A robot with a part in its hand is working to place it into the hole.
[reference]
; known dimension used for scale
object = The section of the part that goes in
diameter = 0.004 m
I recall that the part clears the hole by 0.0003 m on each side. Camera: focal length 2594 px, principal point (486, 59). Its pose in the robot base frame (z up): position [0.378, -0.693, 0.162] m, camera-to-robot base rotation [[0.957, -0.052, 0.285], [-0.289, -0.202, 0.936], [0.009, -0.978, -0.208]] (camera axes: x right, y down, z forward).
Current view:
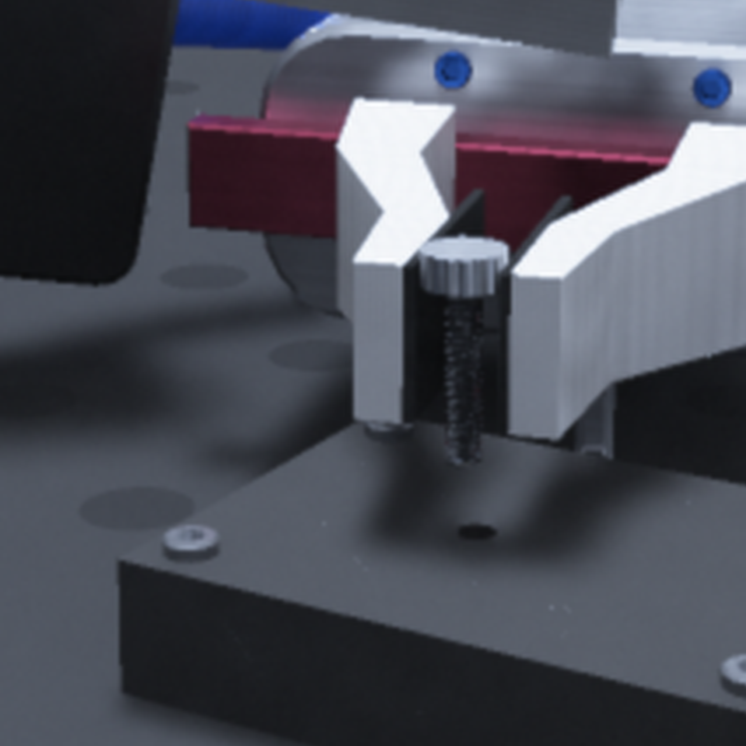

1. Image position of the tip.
(463, 461)
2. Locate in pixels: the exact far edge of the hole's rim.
(475, 524)
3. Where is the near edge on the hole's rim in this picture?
(475, 540)
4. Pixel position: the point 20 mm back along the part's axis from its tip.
(463, 284)
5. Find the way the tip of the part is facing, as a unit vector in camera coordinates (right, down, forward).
[0.00, 0.98, 0.20]
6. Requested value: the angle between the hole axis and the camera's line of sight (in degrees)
68 deg
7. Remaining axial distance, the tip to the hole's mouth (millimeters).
7.0 mm
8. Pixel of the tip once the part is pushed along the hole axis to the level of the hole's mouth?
(462, 521)
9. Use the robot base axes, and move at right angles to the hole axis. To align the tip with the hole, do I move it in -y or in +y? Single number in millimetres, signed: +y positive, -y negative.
-3.1
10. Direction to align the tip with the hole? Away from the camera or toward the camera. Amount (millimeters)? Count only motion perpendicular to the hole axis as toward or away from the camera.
Toward, 2.8 mm
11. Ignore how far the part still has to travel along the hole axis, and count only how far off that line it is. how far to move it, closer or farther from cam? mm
closer, 2.8 mm
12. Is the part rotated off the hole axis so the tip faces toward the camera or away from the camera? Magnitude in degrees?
Toward, 1 deg
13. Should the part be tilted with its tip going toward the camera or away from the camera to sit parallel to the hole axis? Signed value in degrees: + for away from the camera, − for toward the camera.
+1
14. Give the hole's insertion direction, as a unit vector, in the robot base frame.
[0.00, 0.00, -1.00]
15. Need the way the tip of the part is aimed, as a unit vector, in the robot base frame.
[0.00, -0.01, -1.00]
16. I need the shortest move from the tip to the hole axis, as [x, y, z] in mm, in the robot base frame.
[0.6, -3.1, 0.0]
